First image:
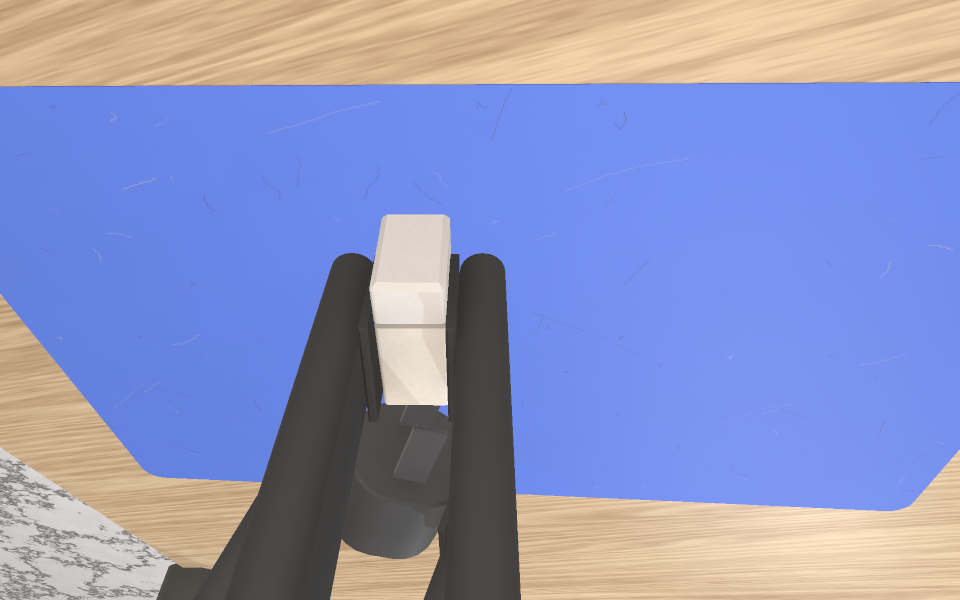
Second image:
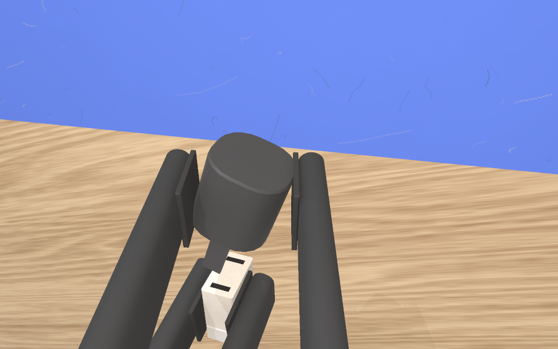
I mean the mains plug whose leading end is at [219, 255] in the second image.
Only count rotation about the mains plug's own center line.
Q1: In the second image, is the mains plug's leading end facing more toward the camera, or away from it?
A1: away
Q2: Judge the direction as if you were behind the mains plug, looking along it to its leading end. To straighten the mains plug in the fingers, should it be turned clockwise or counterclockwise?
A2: counterclockwise
